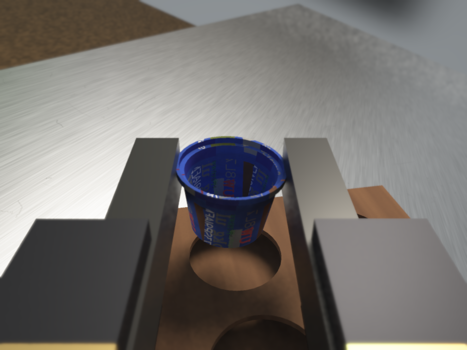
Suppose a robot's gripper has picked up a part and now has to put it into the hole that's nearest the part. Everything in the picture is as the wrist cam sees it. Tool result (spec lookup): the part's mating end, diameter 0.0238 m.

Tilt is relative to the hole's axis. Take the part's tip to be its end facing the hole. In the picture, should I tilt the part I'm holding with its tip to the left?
No
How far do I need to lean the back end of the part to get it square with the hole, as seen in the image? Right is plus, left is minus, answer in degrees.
-2°
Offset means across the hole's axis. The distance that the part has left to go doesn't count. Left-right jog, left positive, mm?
-3.0 mm
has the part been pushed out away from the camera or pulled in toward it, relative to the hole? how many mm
pushed out away from the camera, 2.7 mm
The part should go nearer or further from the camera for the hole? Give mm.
Nearer, 2.7 mm.
